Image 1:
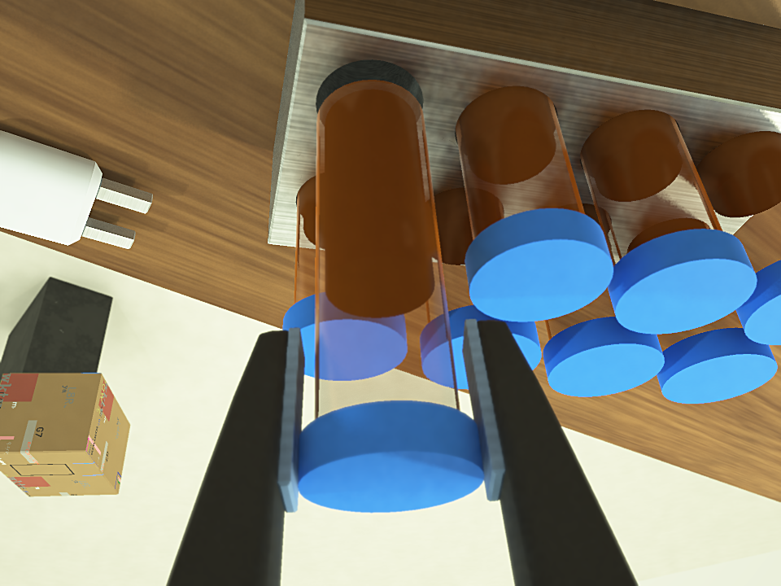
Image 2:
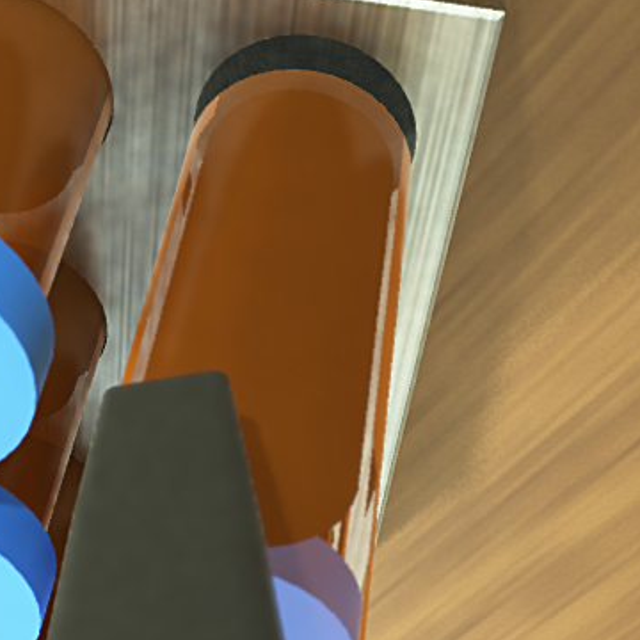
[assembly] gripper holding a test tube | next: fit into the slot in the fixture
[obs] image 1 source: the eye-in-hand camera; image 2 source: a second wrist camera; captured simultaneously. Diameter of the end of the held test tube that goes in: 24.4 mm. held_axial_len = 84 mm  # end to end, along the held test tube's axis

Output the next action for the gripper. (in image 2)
It's lined up and straight, so slide it straight in.
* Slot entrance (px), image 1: (369, 105)
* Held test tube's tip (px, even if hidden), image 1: (370, 121)
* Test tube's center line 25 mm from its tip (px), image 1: (375, 203)
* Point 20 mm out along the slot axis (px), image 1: (373, 167)
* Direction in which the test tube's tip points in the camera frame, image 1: [-0.06, -0.83, 0.56]
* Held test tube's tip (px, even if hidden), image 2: (299, 163)
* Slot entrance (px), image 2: (304, 135)
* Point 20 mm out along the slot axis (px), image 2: (283, 245)
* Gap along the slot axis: 5.5 mm
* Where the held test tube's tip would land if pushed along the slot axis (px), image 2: (305, 134)
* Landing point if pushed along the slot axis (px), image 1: (369, 104)
